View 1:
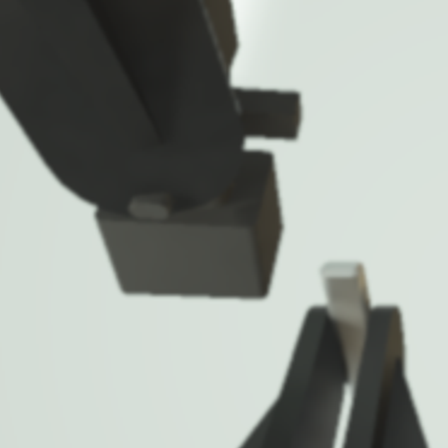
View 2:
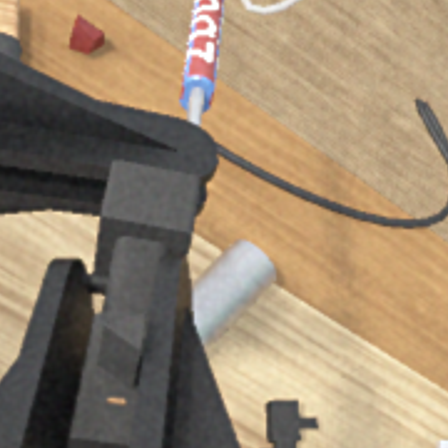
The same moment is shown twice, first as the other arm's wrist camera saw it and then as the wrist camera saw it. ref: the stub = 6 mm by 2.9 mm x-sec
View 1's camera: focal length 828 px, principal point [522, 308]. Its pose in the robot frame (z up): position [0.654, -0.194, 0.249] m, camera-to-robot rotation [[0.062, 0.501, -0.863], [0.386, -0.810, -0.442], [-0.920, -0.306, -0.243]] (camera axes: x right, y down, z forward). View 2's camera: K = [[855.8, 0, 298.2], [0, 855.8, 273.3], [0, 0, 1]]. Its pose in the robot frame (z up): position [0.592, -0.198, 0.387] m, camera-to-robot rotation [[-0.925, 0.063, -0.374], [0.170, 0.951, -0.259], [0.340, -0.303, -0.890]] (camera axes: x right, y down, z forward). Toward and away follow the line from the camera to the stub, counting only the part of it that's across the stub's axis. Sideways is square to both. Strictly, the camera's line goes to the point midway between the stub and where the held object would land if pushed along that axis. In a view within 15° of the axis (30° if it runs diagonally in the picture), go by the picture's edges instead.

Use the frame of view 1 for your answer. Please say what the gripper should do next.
Tilt the held cover's tail end 6 degrees left, pivoting on its leading end. Move the held cover 15.5 mm right and 0.8 mm to the far side. Then guide it straight on.

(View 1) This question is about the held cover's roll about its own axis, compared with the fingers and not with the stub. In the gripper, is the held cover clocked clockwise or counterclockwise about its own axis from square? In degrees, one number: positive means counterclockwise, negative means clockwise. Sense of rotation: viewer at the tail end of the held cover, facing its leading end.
-16

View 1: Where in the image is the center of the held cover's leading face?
[206, 258]

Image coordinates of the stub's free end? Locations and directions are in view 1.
[340, 264]

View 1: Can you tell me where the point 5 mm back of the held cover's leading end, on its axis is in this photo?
[199, 227]

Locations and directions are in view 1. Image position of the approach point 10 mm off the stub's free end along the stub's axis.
[327, 207]

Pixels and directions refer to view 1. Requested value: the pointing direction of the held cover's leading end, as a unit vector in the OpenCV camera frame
[-0.11, 0.67, 0.73]

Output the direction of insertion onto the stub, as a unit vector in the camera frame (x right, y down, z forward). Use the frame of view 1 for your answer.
[0.00, 0.67, 0.74]

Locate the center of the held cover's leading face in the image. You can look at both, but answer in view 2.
[150, 201]

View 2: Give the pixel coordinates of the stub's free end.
[178, 236]

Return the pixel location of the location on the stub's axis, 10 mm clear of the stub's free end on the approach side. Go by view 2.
[172, 277]

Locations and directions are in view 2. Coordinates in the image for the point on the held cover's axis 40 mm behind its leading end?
[111, 429]

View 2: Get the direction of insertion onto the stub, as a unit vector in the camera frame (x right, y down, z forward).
[0.00, -0.73, 0.68]

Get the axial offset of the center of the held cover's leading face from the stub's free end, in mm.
7.6 mm

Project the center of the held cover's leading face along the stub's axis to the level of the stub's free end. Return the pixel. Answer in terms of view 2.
[155, 170]

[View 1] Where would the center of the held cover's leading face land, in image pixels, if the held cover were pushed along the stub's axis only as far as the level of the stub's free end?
[223, 301]
